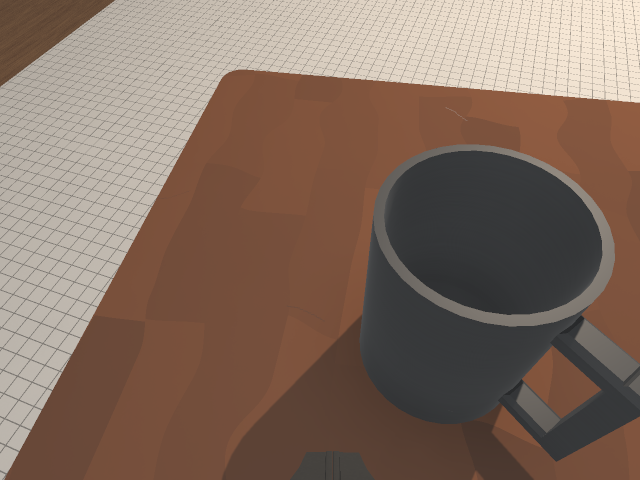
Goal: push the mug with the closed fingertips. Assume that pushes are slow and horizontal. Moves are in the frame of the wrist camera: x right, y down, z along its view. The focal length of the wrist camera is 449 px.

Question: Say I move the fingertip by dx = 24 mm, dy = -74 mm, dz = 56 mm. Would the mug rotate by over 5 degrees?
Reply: Yes.

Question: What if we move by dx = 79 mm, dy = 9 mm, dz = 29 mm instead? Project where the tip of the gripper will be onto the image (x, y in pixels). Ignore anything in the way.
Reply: [547, 456]

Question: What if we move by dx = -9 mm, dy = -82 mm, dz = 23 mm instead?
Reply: [303, 203]

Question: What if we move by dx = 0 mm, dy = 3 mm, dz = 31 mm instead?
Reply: [330, 437]
